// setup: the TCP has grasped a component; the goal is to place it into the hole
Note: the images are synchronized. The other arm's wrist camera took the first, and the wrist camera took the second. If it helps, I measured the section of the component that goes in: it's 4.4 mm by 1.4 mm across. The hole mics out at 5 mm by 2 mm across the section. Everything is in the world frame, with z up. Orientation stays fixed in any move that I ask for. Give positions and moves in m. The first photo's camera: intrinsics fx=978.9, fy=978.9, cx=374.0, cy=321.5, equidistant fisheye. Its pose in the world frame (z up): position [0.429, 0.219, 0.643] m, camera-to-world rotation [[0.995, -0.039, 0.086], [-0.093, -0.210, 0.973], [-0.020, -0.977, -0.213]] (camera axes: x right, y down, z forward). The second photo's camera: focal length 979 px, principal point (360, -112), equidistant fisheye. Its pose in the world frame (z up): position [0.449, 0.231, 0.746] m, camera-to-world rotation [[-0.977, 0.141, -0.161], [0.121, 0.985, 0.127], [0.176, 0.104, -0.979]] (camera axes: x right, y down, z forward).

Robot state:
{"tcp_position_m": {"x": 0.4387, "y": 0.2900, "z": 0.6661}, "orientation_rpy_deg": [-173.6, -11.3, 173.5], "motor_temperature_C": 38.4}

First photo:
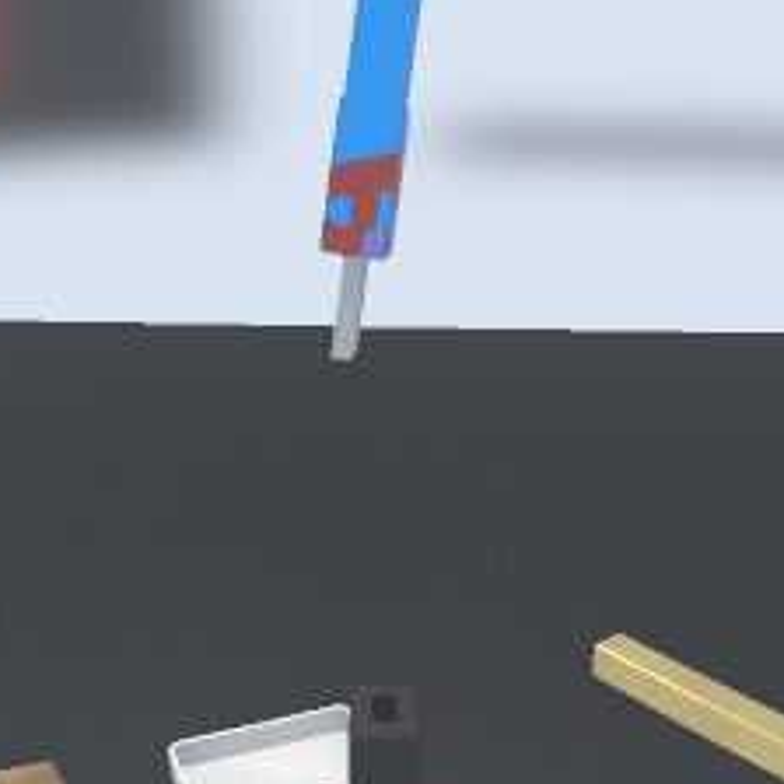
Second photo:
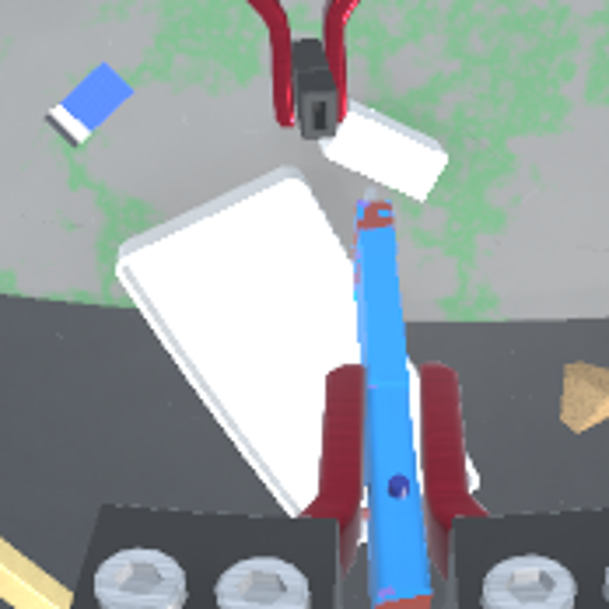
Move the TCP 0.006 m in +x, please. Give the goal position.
{"x": 0.4447, "y": 0.2900, "z": 0.6661}
